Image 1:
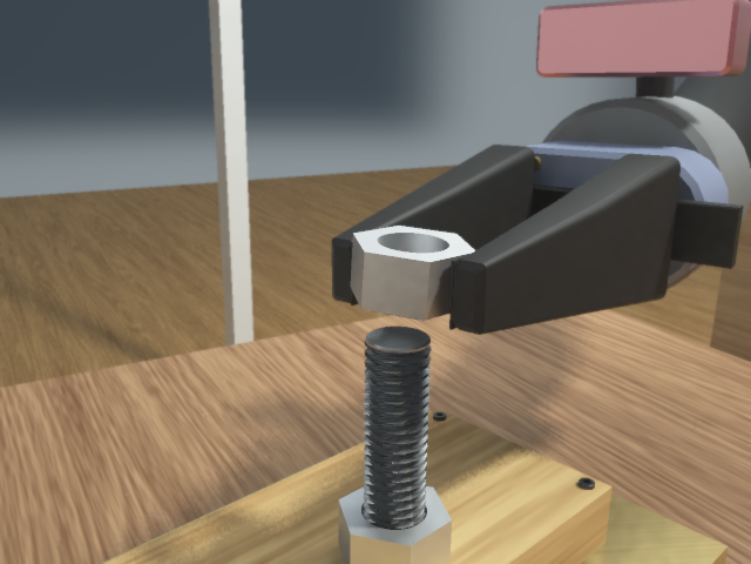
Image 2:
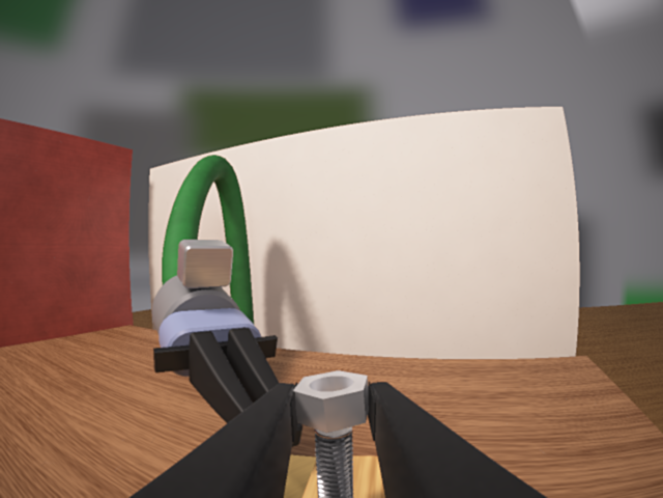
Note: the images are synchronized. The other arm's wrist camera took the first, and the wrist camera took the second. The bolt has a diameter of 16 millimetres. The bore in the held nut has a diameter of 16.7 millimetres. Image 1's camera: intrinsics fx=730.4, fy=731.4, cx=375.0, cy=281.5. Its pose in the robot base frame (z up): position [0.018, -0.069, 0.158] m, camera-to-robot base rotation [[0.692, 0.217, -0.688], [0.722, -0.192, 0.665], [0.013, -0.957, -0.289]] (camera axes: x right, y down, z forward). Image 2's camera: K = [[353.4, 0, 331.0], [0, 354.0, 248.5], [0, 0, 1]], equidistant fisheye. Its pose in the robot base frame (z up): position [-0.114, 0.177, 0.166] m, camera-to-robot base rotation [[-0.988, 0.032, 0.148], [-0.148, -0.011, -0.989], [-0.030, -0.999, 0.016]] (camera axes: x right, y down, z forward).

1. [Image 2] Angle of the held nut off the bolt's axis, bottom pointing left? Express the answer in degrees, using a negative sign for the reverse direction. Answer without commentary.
-4
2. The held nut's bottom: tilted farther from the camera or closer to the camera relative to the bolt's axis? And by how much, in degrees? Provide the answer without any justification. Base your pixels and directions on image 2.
0 degrees
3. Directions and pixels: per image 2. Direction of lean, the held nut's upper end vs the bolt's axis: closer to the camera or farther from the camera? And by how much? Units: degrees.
0 degrees
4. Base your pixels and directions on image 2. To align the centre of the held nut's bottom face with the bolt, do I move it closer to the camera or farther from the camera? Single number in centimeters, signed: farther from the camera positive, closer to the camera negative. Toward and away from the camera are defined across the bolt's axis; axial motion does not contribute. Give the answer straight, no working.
0.50
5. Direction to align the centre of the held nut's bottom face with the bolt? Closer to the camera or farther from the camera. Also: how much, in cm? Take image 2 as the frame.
0.50 cm farther
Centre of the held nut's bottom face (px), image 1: (408, 297)
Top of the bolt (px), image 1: (398, 336)
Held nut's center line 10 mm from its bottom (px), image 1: (412, 257)
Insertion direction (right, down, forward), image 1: [-0.01, 0.96, 0.29]
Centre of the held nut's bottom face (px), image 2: (334, 415)
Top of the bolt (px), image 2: (333, 427)
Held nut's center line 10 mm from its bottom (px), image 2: (332, 392)
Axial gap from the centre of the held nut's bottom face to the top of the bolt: 0.82 cm
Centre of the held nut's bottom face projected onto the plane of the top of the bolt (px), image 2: (335, 433)
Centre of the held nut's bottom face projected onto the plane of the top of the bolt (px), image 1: (407, 330)
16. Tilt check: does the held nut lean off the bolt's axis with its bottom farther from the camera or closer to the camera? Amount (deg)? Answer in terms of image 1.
2 degrees farther
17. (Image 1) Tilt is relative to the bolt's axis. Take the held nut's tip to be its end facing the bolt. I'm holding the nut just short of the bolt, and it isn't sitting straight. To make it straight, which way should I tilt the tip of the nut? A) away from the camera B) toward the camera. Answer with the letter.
B
